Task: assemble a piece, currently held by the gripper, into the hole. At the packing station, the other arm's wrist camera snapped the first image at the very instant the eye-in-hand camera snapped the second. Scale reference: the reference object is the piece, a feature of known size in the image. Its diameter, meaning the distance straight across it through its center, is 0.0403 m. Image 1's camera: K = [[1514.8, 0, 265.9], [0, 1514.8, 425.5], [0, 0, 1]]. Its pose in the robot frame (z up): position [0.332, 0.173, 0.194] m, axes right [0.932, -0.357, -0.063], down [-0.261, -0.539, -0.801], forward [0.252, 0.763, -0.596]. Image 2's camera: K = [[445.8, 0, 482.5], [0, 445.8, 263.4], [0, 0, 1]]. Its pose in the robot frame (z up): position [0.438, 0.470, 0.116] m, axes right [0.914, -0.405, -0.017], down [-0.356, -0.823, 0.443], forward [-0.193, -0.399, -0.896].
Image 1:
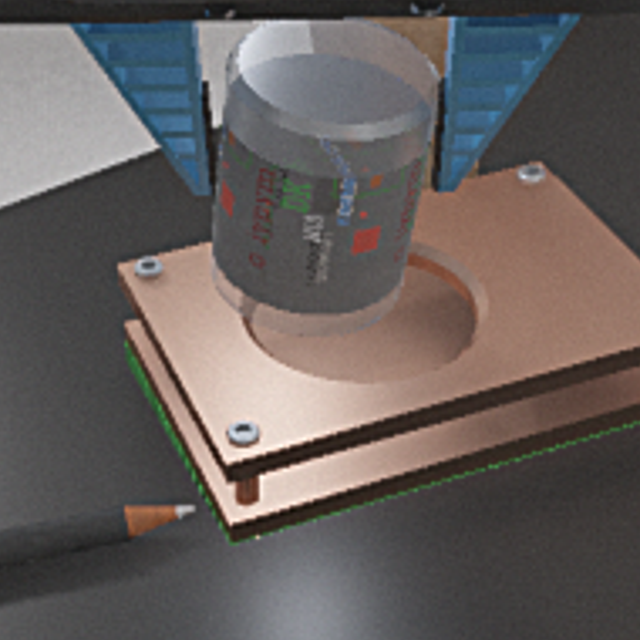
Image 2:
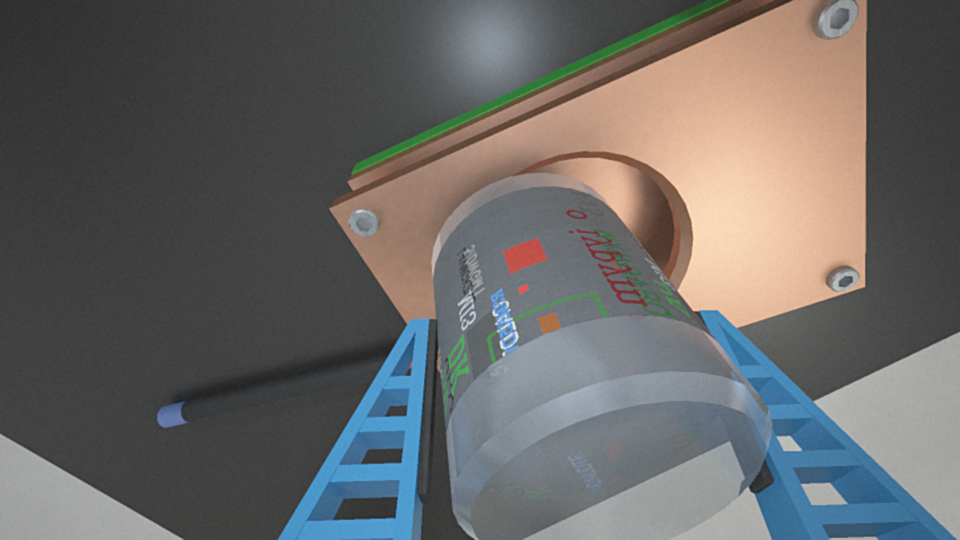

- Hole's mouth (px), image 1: (363, 304)
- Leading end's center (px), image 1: (305, 277)
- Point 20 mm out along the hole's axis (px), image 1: (364, 224)
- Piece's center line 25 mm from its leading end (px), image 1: (318, 182)
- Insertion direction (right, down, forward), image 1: [0.03, 0.75, 0.66]
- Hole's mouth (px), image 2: (576, 263)
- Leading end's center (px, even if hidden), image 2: (525, 256)
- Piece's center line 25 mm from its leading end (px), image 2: (557, 339)
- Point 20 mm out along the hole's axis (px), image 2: (598, 317)
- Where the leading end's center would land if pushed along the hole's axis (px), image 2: (523, 248)
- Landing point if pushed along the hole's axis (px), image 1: (305, 292)
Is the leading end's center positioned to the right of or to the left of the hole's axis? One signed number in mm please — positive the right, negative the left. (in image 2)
-10
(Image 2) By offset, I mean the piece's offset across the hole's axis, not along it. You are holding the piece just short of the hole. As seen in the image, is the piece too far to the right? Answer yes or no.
No
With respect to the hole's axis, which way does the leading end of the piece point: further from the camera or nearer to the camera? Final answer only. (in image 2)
Nearer
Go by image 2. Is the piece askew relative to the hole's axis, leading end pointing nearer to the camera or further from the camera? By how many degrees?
Nearer, 7°
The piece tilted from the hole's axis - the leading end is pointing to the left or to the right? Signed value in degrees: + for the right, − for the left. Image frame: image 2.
-5
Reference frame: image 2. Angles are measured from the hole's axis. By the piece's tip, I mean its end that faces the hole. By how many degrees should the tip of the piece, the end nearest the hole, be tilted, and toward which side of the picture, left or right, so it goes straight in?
5° to the right
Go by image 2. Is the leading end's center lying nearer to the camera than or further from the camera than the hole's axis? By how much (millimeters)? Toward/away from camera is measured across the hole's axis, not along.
Nearer, 8 mm
